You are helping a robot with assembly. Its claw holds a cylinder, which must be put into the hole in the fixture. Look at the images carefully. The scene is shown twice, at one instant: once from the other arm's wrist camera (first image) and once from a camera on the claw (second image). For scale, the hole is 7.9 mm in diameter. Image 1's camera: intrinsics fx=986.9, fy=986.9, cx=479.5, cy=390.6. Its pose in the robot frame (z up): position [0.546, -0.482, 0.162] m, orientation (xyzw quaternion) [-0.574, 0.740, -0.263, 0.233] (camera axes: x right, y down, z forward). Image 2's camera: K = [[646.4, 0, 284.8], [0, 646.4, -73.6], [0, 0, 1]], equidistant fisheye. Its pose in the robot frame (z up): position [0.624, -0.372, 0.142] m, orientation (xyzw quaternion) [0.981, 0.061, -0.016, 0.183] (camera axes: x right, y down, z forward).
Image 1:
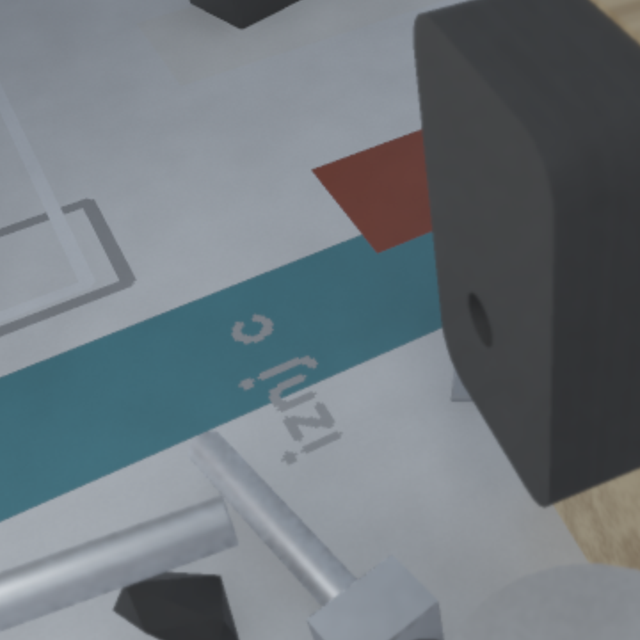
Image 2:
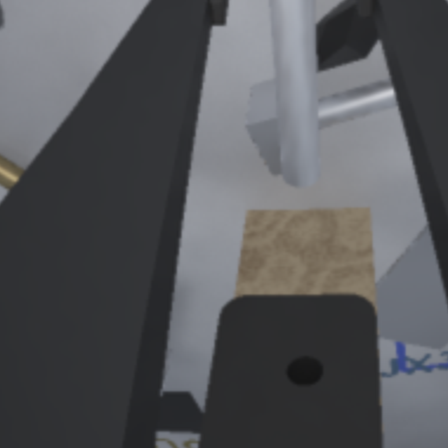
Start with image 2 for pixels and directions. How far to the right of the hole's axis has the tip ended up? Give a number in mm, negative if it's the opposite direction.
3.6
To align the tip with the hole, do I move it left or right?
Left
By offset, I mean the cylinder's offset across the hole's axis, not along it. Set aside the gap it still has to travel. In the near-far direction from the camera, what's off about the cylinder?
It's too far from the camera.
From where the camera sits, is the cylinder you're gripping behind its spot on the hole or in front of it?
Behind
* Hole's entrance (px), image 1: (480, 320)
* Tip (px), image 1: (229, 519)
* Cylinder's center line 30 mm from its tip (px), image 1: (12, 597)
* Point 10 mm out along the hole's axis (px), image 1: (411, 344)
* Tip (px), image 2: (301, 174)
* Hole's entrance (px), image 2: (305, 371)
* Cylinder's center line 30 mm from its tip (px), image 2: (294, 49)
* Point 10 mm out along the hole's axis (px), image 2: (302, 348)
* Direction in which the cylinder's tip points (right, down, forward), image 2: [0.05, 0.93, 0.36]
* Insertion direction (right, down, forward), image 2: [0.08, 0.93, 0.35]
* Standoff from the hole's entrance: 39.8 mm
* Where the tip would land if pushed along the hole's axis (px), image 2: (312, 291)
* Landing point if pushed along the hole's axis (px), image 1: (483, 422)
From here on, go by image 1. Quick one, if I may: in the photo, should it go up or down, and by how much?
Up, 13.9 mm
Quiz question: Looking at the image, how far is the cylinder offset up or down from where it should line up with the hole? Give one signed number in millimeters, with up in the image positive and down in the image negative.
-13.9 mm
